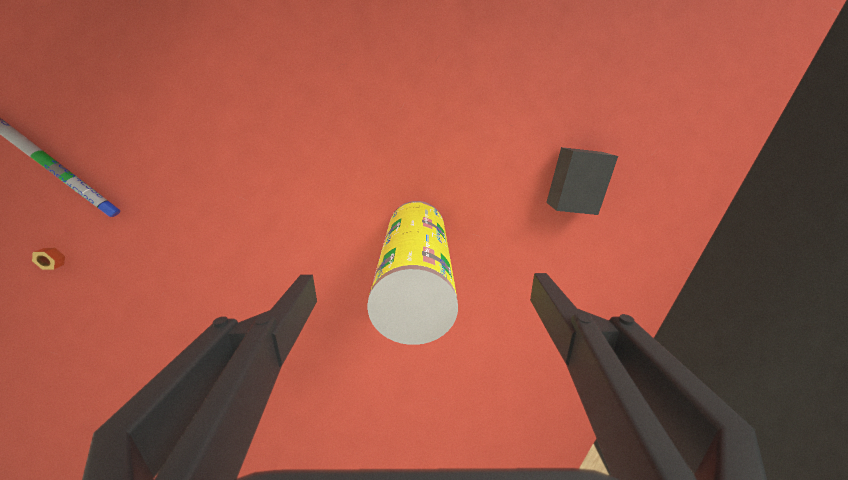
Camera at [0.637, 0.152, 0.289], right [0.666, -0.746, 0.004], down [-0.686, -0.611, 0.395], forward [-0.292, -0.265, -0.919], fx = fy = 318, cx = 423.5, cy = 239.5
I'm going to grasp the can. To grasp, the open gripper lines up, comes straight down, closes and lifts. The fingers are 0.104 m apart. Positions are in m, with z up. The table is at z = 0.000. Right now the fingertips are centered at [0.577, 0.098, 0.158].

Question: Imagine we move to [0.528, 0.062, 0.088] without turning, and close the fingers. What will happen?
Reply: It slips out as the fingers close.

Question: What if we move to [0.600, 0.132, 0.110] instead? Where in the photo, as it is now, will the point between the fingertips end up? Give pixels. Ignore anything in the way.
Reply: [406, 181]

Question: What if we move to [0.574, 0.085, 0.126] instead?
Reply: [436, 274]
